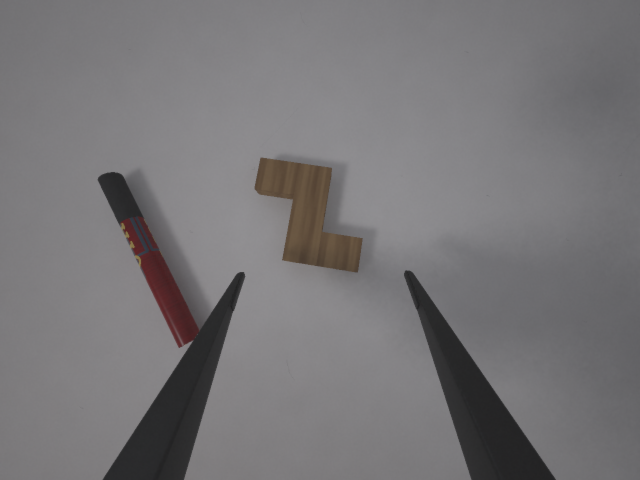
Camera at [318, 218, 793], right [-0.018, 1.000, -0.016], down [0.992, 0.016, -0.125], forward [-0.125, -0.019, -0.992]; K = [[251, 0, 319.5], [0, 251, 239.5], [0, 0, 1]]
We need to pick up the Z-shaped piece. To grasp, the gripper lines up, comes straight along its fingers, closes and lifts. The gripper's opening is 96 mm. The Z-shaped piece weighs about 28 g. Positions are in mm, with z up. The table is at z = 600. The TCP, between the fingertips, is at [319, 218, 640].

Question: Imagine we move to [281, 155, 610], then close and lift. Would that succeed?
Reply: No

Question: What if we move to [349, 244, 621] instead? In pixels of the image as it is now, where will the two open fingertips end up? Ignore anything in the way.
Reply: [289, 320] and [435, 319]

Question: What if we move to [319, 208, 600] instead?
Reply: [248, 273] and [374, 272]

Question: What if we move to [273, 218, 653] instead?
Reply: [242, 193] and [409, 191]

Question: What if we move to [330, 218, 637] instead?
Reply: [245, 291] and [403, 290]

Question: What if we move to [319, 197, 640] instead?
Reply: [209, 273] and [368, 271]

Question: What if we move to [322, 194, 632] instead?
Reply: [212, 278] and [362, 276]
